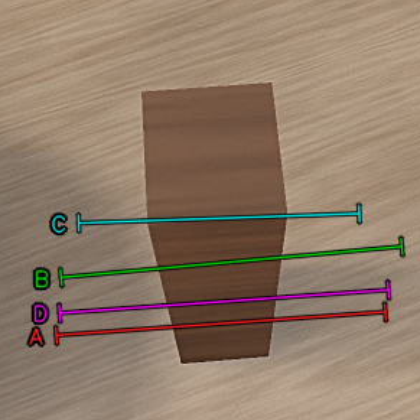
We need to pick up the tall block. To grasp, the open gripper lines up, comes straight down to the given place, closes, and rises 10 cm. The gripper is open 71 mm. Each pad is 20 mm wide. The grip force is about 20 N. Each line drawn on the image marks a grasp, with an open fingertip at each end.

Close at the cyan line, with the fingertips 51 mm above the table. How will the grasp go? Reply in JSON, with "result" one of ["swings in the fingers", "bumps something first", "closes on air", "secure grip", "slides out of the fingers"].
{"result": "secure grip"}
